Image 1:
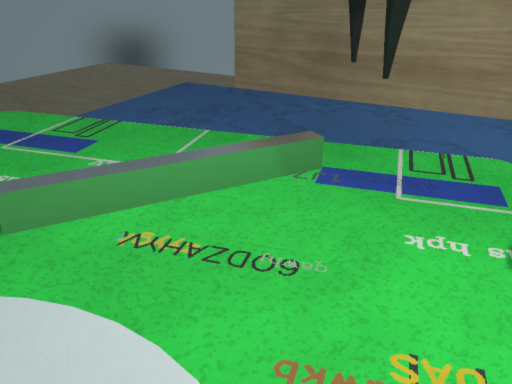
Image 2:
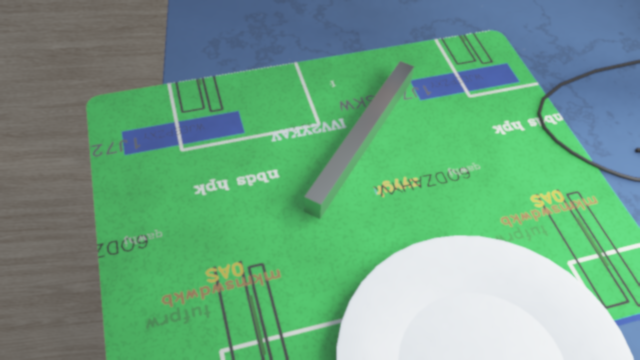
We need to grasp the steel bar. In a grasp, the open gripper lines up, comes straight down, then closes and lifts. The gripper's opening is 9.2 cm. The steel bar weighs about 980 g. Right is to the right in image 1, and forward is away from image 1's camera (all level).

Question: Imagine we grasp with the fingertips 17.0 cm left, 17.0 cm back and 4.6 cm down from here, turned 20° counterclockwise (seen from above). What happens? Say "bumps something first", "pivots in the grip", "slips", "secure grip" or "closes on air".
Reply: secure grip
